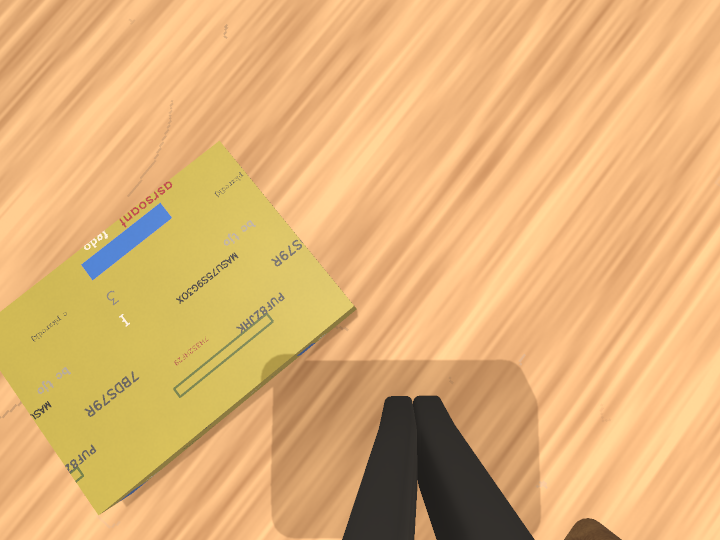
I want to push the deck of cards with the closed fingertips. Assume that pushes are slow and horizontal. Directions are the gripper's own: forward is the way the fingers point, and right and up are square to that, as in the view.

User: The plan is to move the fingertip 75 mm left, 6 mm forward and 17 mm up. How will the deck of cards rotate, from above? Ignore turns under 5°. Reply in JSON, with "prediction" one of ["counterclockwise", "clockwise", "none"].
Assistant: {"prediction": "clockwise"}
